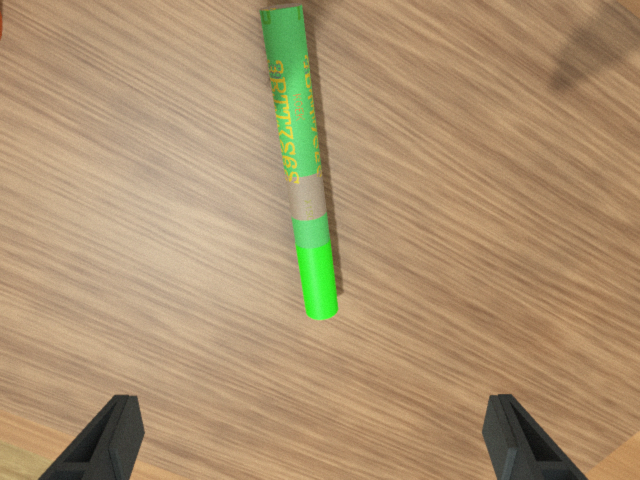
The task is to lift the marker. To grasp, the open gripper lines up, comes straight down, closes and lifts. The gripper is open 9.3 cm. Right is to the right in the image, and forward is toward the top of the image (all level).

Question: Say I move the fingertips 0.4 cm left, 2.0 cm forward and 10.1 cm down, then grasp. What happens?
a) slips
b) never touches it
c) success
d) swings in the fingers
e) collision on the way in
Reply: b

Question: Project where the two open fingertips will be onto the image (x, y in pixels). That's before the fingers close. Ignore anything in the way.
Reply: (189, 189) and (416, 190)

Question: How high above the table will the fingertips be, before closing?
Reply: 2.2 cm

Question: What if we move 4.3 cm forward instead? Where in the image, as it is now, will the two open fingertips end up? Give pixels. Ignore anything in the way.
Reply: (112, 281) and (511, 281)

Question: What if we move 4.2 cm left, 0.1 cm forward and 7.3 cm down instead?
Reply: (83, 267) and (326, 267)

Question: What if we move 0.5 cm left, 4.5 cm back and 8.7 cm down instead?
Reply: (199, 338) and (408, 338)

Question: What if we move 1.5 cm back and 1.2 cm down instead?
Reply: (160, 420) and (467, 419)

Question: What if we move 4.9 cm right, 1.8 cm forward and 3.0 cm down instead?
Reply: (322, 293) and (629, 293)

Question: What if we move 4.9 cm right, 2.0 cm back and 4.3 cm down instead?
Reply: (320, 361) and (580, 361)

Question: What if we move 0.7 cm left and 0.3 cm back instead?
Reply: (117, 420) and (458, 420)
